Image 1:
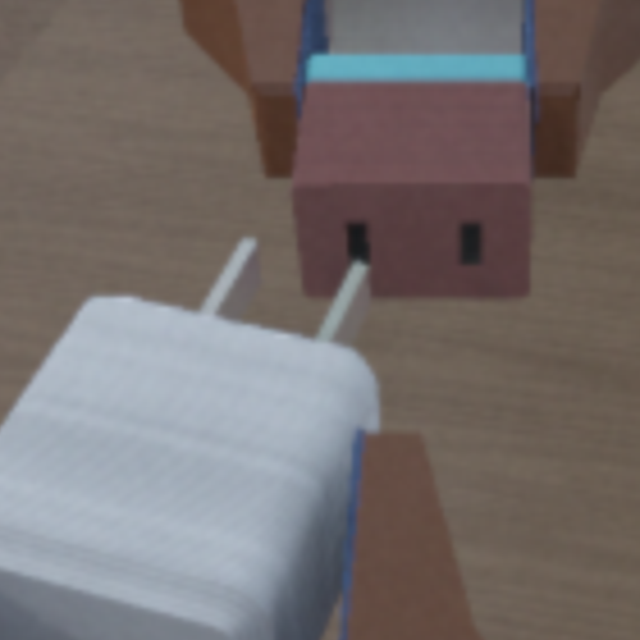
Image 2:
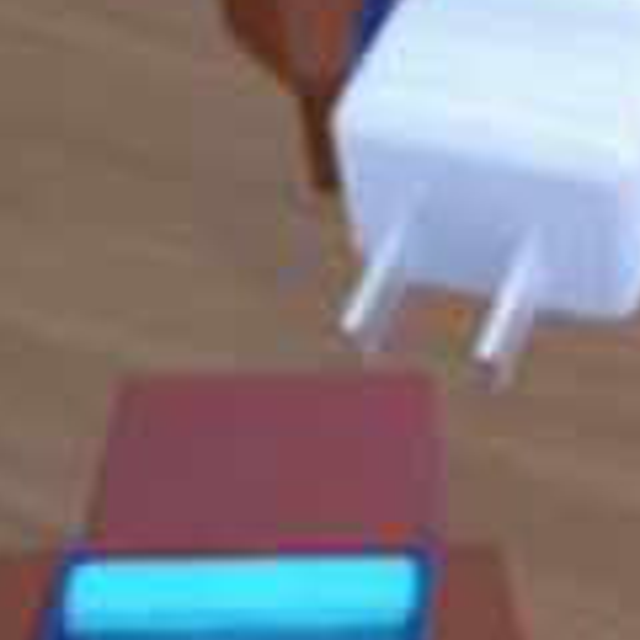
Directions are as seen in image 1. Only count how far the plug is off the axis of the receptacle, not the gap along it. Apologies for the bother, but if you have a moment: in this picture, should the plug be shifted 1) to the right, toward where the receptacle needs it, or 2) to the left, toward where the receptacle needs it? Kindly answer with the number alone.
1
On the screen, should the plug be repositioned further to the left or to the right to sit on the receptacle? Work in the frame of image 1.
It should be repositioned further to the right.
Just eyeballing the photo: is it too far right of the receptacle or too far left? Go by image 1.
It's too far left.
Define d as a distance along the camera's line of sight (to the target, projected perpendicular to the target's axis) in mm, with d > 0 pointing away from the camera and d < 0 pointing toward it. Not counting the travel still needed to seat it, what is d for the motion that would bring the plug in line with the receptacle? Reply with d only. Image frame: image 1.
1.2
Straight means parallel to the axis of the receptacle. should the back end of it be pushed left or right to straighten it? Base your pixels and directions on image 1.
right
